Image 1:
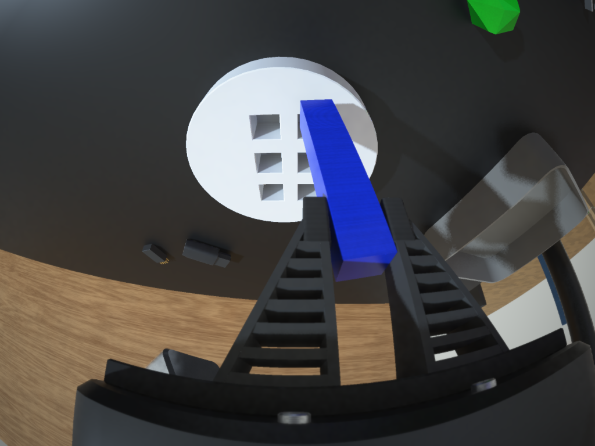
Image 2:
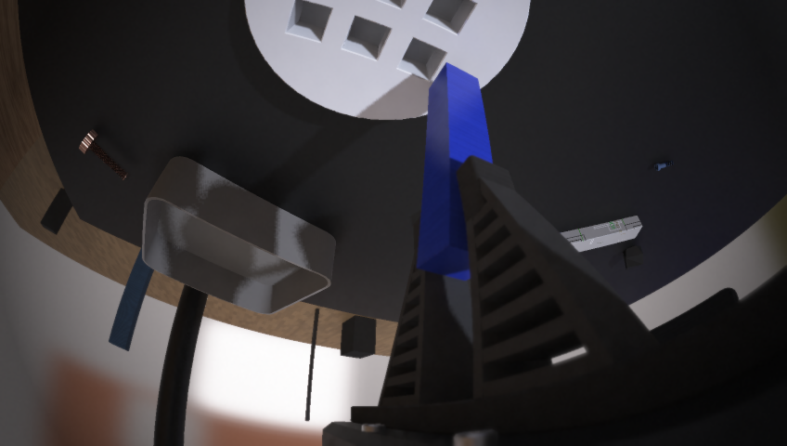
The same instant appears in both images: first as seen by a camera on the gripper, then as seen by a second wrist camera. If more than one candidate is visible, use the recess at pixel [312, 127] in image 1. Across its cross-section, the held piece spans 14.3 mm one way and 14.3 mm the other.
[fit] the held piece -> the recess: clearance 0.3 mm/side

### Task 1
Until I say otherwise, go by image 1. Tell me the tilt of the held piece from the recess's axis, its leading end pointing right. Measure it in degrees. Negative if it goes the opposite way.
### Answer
-7
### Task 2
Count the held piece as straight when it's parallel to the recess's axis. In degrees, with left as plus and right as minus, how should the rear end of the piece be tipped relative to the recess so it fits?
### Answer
+7°
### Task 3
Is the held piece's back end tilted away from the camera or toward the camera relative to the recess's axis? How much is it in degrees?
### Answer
Away, 5°
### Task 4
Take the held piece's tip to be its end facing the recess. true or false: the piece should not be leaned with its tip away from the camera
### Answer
false
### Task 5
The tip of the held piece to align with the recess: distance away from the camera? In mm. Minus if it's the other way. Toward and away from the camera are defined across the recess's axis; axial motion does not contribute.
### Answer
13.2
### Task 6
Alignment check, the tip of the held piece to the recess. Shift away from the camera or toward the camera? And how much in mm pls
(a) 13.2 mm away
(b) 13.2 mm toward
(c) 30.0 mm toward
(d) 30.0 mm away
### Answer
a
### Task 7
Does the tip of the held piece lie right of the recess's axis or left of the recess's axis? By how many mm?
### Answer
Right, 2.1 mm
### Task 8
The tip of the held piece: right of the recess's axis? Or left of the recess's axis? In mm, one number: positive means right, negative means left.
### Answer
2.1
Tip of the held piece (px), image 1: (315, 113)
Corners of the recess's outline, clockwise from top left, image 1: (298, 114), (328, 115), (326, 139), (298, 139)
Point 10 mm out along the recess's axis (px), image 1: (313, 137)
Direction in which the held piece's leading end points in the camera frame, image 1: [-0.13, -0.82, 0.56]
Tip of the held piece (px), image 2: (453, 83)
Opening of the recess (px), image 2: (421, 60)
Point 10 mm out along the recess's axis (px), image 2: (423, 69)
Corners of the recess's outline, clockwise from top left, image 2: (413, 37), (446, 52), (429, 81), (397, 68)
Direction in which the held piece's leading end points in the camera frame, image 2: [0.11, -0.83, 0.54]
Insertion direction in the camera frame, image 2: [0.00, -0.79, 0.62]
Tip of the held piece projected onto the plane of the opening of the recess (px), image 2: (449, 73)
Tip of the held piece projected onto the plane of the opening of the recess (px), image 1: (314, 104)
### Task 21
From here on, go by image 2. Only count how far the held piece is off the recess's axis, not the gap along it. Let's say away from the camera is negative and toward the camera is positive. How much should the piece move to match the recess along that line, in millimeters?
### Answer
+9.3 mm
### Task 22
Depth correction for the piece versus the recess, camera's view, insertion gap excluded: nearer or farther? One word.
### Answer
nearer
